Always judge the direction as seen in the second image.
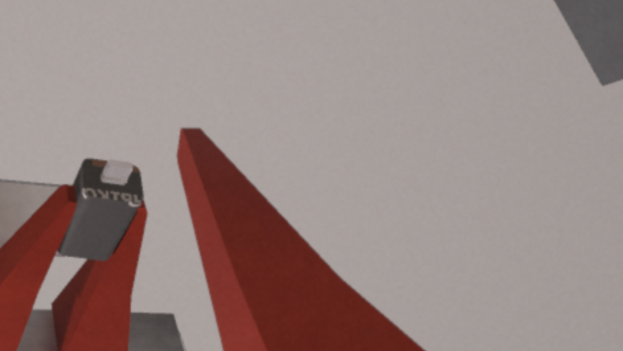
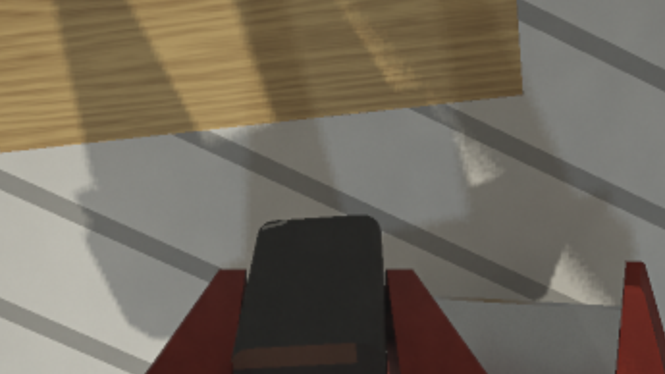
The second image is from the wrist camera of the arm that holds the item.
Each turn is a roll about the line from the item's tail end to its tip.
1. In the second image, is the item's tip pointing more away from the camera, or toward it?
Away
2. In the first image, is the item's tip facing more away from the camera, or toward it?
Toward
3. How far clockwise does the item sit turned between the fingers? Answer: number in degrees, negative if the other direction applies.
-5.8
